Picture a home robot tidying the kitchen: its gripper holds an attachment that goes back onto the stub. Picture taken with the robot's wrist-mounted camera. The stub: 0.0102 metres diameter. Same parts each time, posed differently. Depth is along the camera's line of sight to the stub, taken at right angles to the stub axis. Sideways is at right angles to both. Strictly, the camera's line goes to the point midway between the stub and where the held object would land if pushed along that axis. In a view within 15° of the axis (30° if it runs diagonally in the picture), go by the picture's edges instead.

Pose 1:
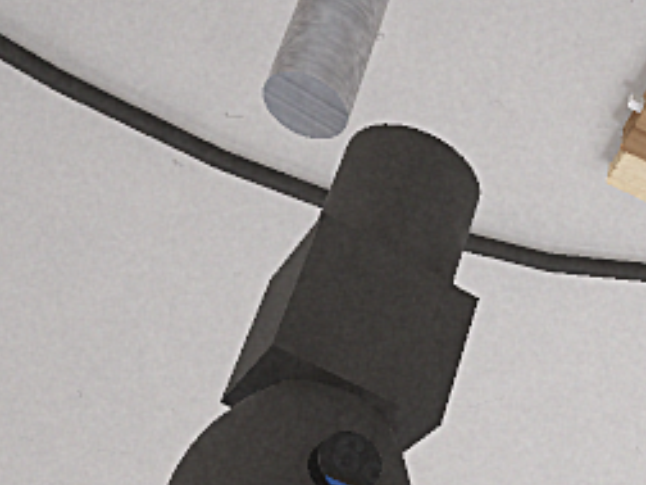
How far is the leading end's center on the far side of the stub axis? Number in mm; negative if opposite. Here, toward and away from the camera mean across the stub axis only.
1.4

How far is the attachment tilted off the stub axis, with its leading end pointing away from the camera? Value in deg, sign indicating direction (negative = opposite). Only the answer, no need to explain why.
-4.9

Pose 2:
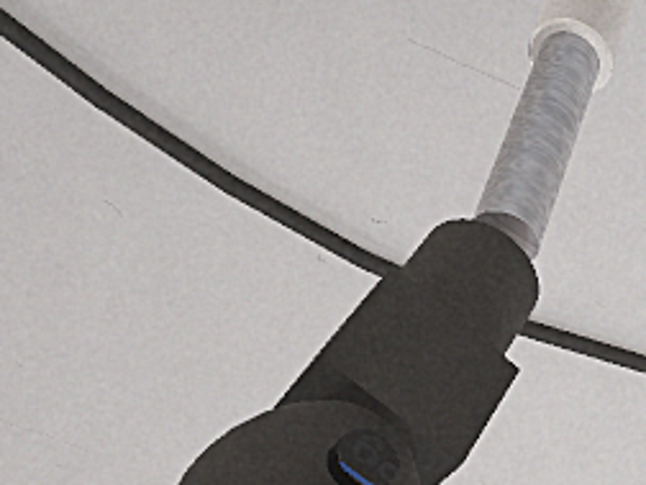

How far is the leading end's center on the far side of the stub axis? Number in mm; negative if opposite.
0.9

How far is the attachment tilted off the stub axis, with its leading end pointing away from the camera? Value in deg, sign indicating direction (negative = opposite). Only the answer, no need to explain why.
4.8

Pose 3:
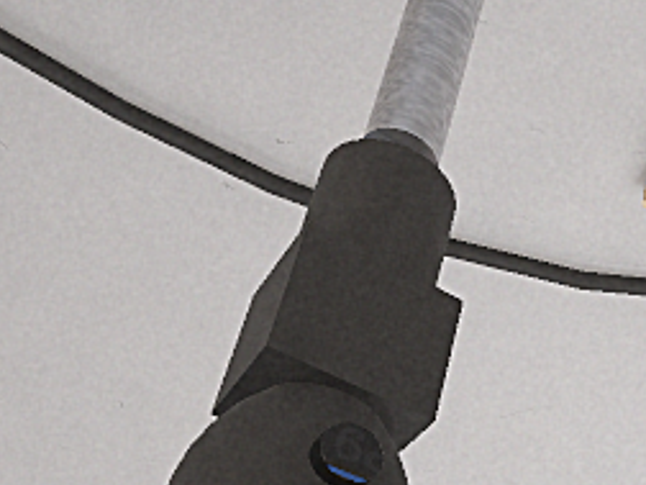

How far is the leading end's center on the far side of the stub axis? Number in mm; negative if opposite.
0.0

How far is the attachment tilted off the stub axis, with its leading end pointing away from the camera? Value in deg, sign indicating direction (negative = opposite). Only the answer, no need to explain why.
0.0

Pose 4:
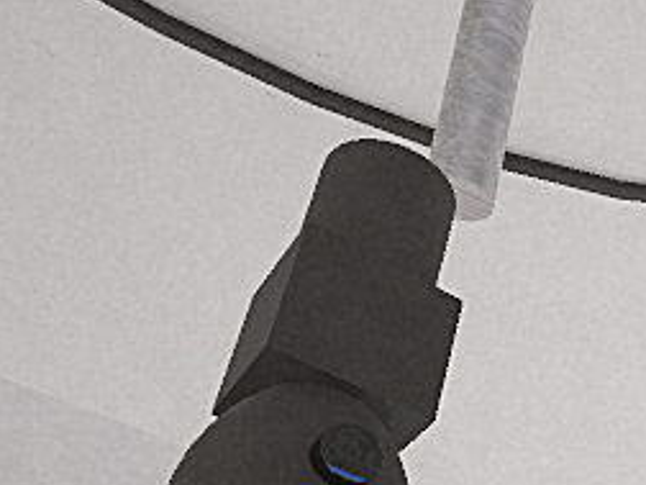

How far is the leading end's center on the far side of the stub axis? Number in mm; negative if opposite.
-9.2

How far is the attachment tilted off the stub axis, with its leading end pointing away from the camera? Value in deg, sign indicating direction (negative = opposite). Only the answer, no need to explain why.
9.8

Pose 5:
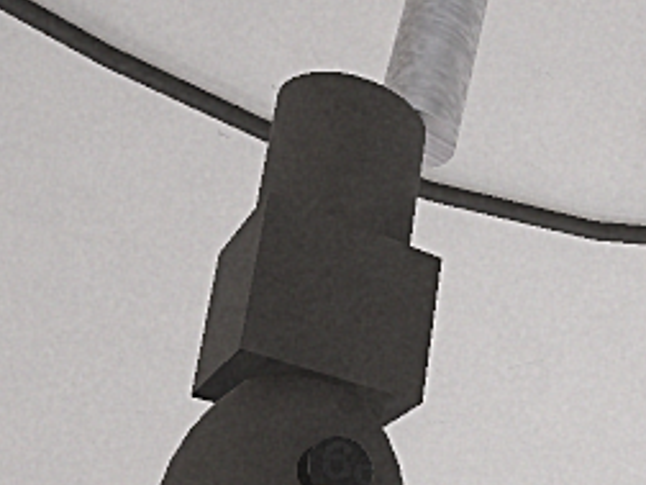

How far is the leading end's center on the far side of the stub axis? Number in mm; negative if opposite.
-1.6

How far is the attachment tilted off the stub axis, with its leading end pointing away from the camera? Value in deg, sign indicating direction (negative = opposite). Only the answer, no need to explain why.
-8.4

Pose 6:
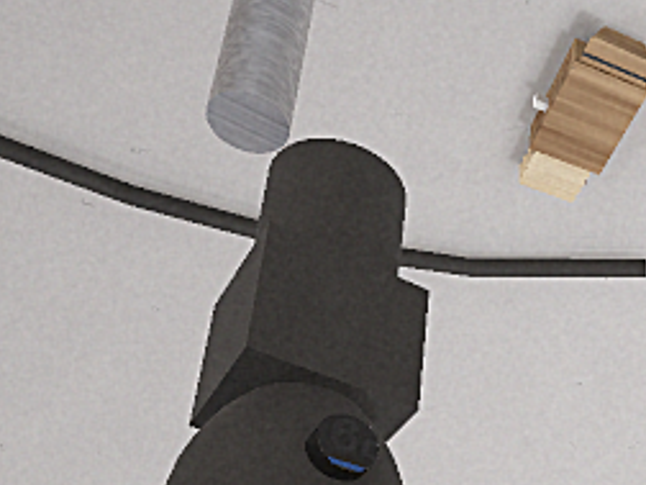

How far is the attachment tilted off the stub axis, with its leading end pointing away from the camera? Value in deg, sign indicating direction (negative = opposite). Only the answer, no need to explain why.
0.0

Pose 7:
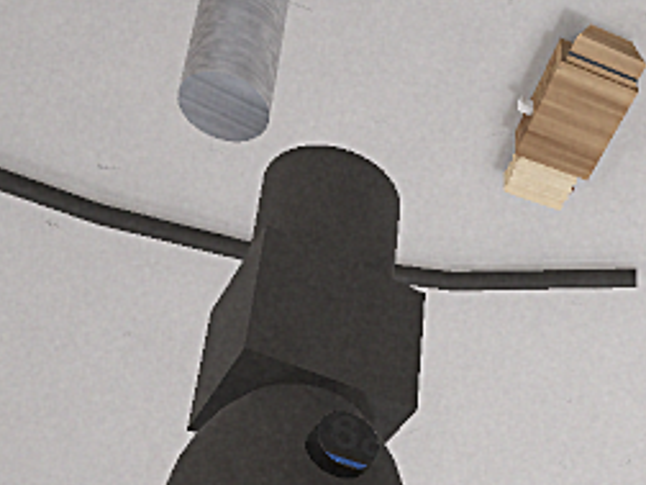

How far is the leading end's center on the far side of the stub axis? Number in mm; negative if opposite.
9.3

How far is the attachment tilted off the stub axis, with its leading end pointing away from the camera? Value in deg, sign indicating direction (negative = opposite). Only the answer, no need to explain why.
-0.4

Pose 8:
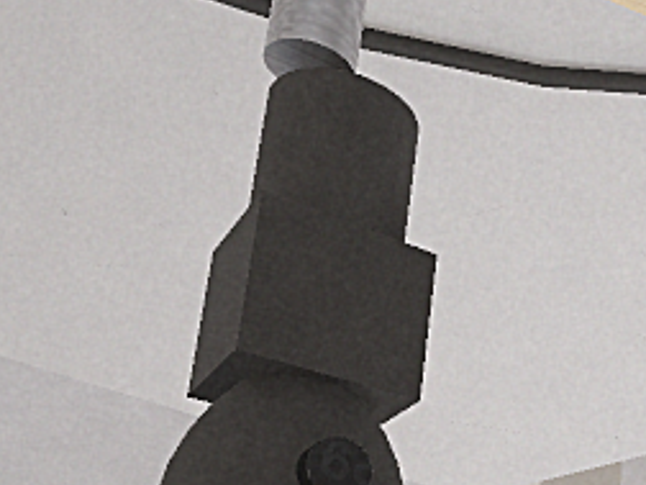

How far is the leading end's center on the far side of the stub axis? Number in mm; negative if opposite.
2.2

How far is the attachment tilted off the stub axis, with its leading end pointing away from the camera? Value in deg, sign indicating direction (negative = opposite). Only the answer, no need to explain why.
0.0
